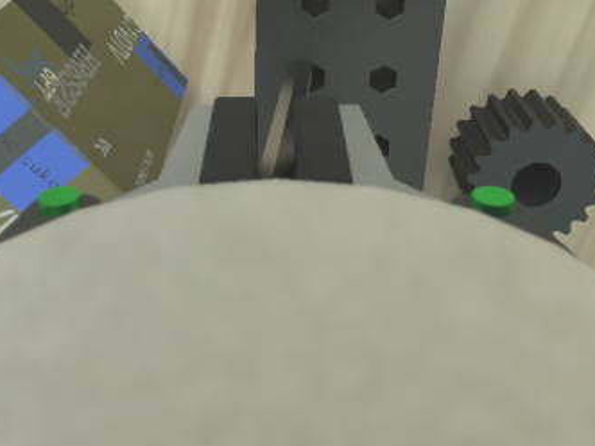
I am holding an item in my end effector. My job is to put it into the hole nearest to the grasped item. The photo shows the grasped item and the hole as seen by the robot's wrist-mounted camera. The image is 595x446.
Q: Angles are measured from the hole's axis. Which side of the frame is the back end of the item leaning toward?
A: Left
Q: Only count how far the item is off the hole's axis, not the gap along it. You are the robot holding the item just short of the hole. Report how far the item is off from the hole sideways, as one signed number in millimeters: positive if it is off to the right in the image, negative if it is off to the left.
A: -2.3 mm
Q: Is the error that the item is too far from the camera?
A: No
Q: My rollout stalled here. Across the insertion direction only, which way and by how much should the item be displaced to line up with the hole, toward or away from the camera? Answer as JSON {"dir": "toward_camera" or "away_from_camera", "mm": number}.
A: {"dir": "away_from_camera", "mm": 2.5}
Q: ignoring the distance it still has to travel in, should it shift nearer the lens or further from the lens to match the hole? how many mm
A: further from the lens, 2.5 mm
